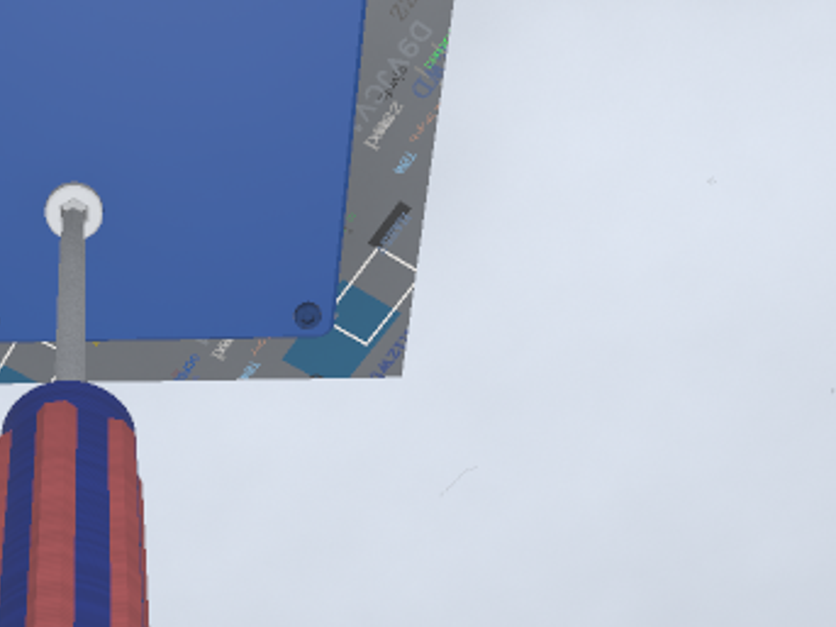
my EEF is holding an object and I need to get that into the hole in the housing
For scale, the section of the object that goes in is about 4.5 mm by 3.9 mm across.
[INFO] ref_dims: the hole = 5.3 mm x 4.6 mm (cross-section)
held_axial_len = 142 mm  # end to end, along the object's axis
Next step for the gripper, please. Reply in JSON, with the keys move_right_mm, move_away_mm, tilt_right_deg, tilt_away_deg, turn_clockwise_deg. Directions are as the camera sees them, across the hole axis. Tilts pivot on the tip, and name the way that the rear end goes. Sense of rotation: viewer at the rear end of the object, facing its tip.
{"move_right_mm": 0.1, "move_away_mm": 0.0, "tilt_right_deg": 0, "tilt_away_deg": 0, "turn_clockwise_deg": 0}
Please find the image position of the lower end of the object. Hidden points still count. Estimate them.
[73, 218]
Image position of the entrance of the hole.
[74, 214]
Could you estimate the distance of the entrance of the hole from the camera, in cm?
26.7 cm
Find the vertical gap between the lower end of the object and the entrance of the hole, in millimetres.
2 mm
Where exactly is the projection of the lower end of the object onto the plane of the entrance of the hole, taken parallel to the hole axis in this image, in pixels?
[73, 214]
